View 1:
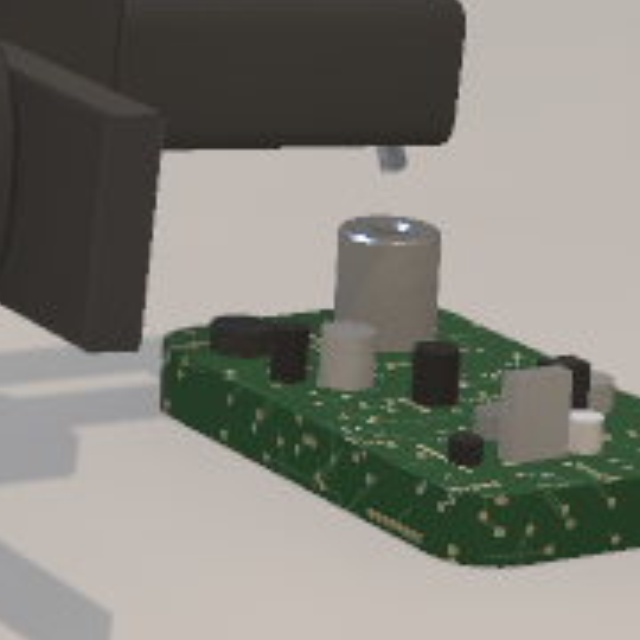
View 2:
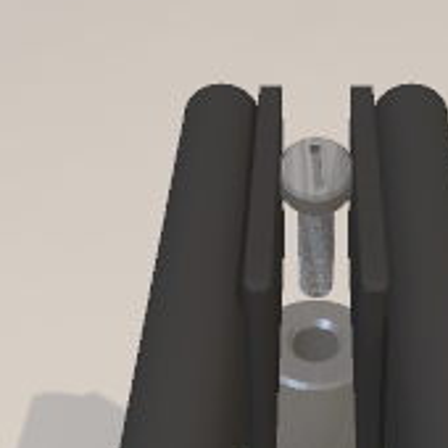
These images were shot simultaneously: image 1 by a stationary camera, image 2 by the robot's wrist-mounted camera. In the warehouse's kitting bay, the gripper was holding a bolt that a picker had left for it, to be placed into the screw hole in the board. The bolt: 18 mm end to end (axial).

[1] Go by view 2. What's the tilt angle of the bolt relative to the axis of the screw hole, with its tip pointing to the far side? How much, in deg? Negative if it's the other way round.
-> +18

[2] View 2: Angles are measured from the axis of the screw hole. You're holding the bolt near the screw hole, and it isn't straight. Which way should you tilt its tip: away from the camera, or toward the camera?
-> toward

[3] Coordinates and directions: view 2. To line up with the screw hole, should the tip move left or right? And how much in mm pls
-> 0.0 mm
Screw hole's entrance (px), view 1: (390, 228)
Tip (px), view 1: (394, 167)
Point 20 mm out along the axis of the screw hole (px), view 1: (401, 41)
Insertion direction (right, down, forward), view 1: [-0.03, 0.97, 0.23]
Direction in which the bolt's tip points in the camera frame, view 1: [0.26, 0.90, 0.34]
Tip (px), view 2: (316, 283)
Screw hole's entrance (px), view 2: (315, 339)
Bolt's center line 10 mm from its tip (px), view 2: (316, 221)
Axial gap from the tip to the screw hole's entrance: 6.6 mm
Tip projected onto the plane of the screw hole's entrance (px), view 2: (315, 339)
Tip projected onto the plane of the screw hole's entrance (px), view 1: (390, 228)
